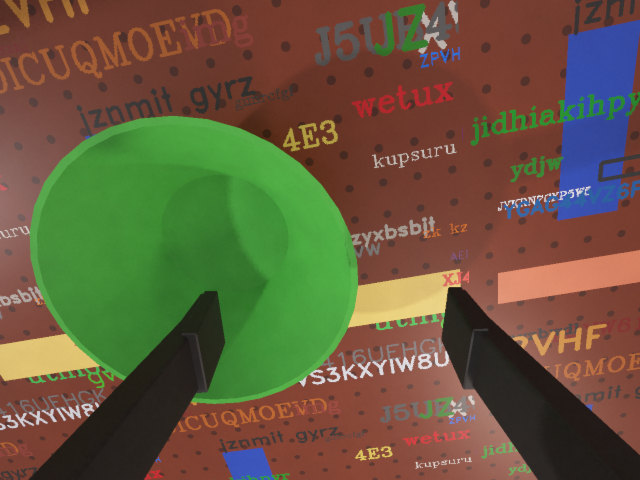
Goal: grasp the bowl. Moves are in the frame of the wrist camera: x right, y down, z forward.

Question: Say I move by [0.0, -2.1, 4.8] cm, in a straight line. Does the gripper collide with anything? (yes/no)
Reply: no
